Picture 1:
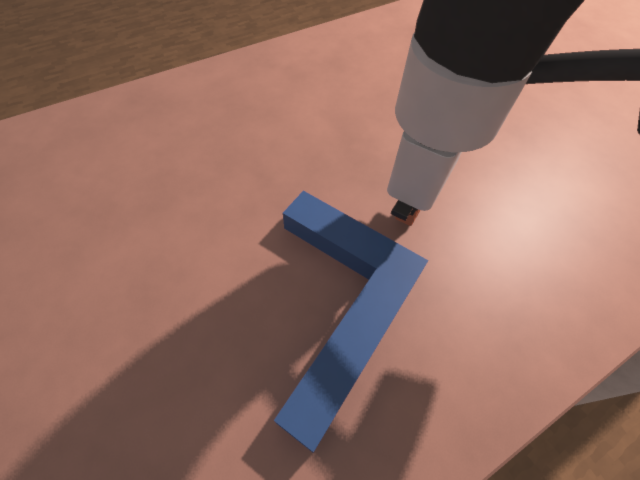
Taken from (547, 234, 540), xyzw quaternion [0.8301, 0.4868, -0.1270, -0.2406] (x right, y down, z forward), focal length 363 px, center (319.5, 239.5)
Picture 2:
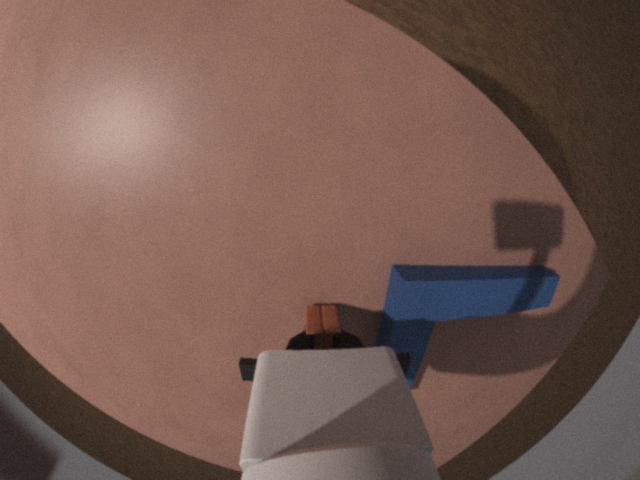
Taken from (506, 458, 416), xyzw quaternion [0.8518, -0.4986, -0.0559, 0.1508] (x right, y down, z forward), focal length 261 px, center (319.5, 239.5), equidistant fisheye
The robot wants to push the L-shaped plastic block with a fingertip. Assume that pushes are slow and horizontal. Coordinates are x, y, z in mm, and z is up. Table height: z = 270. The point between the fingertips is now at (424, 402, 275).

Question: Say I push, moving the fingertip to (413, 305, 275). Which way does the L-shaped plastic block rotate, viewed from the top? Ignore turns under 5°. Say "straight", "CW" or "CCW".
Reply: CCW
